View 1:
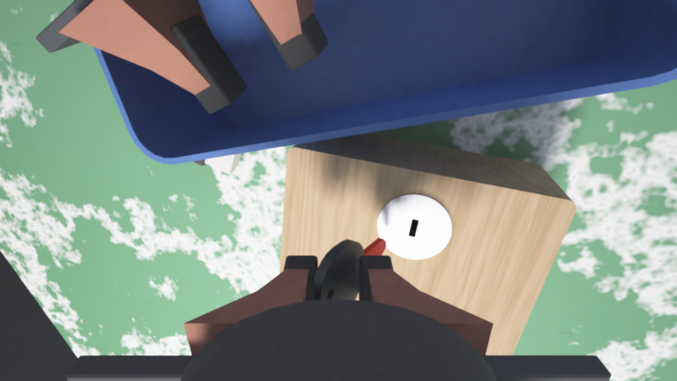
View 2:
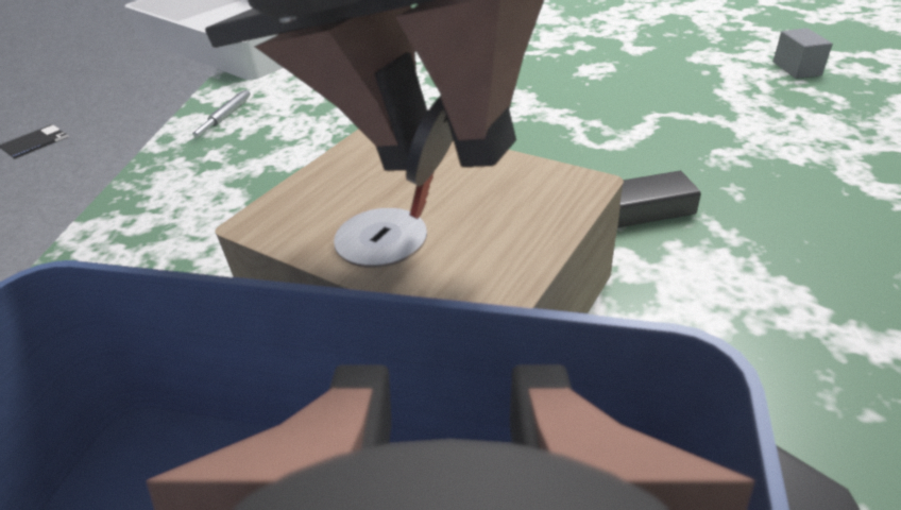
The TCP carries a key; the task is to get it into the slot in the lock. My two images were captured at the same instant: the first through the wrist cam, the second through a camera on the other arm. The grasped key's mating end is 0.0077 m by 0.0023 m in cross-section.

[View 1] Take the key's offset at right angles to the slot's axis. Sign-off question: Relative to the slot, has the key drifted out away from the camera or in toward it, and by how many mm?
Out away from the camera, 6 mm

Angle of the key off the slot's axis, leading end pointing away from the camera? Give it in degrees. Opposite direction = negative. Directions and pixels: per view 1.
2

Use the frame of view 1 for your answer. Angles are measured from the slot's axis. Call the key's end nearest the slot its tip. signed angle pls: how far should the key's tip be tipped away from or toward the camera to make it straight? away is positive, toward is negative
-2°

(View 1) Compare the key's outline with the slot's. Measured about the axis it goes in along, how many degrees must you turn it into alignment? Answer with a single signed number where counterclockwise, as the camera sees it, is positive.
-7 degrees

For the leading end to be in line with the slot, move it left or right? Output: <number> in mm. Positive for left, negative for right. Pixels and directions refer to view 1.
-11

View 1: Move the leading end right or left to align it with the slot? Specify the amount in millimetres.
11 mm right

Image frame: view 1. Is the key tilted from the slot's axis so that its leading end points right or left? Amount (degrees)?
20 deg right

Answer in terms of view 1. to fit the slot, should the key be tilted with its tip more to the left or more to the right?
left
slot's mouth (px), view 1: (413, 228)
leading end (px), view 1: (383, 243)
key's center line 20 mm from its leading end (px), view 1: (359, 264)
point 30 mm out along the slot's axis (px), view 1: (409, 269)
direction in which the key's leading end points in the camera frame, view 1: [0.55, -0.26, 0.79]
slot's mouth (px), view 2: (380, 234)
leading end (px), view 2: (416, 216)
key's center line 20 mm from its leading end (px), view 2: (427, 170)
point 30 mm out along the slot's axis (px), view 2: (365, 153)
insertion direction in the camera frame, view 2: [0.07, 0.77, 0.63]
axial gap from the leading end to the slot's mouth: 7 mm
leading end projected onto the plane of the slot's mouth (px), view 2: (418, 232)
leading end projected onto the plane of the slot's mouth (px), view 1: (385, 236)
